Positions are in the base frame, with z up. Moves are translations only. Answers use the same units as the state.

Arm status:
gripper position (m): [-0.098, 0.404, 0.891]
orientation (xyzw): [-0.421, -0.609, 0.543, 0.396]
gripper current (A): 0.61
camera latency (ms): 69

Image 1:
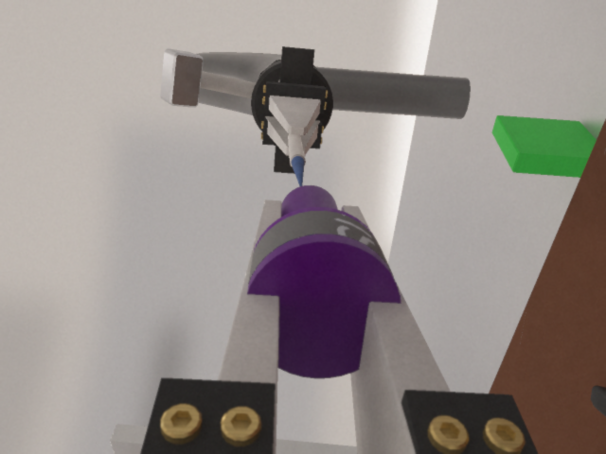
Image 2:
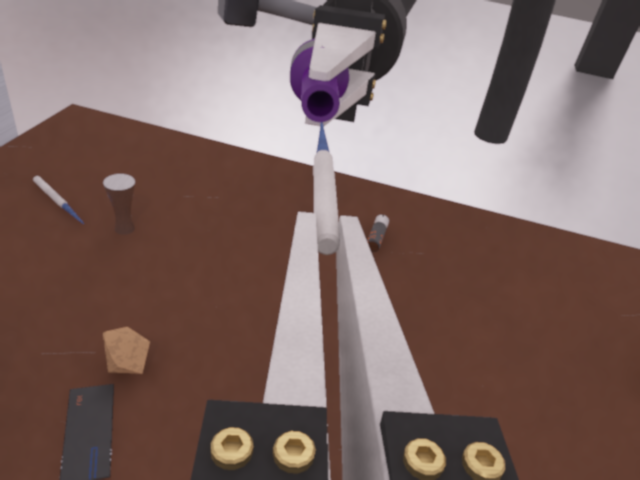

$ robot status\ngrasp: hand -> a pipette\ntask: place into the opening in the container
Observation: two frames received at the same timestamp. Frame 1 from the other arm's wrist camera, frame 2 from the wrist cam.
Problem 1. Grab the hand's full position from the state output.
[-0.098, 0.404, 0.891]
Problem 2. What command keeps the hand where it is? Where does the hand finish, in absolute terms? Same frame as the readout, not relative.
[-0.098, 0.404, 0.891]
